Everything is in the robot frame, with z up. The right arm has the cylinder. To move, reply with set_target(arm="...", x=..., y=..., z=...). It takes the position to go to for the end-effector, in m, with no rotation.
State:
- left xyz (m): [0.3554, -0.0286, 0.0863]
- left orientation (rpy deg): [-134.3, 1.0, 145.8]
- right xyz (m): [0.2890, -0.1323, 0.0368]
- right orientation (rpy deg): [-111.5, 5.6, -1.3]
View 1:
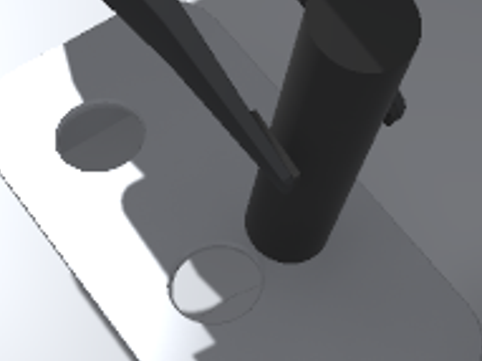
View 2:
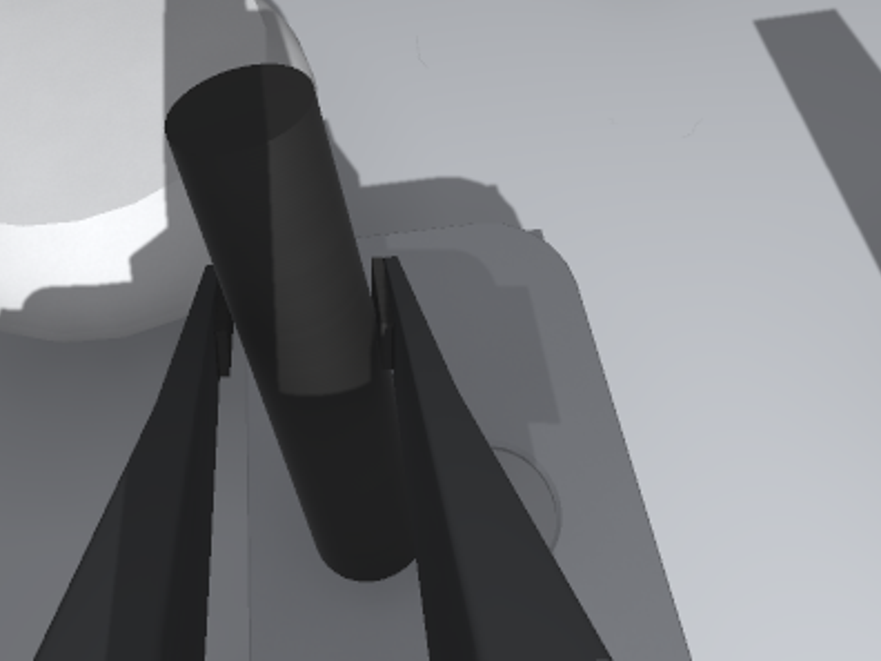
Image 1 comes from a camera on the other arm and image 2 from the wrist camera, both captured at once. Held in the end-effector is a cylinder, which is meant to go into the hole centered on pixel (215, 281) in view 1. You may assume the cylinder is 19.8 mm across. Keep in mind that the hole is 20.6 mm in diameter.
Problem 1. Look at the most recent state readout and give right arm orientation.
[-111.5, 5.6, -1.3]
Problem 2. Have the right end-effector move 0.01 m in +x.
set_target(arm="right", x=0.2990, y=-0.1323, z=0.0368)
